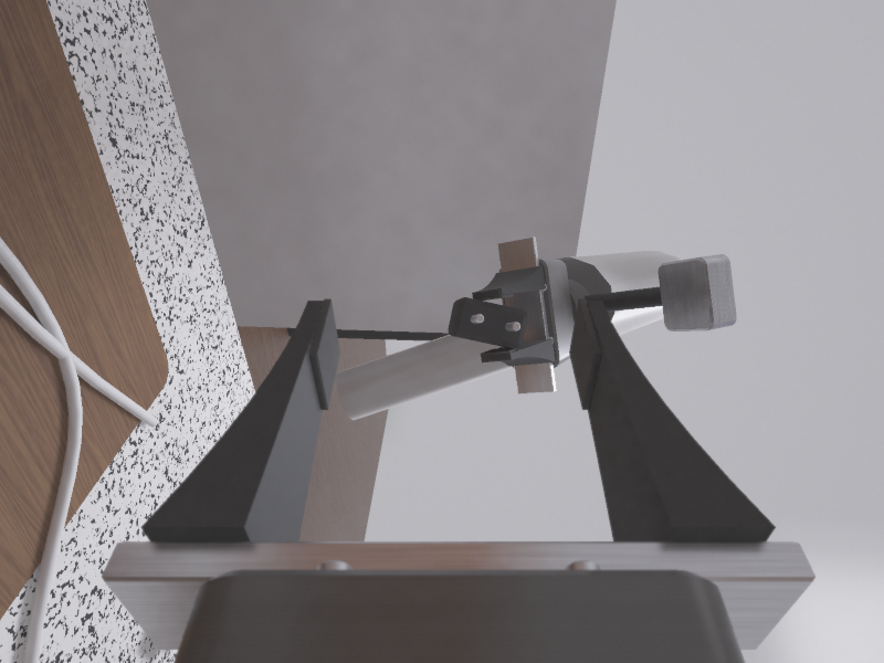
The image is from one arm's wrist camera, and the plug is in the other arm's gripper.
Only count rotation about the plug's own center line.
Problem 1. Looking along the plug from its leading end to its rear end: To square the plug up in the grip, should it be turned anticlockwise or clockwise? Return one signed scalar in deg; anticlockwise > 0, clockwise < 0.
20
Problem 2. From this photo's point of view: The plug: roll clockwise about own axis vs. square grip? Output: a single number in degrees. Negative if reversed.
20
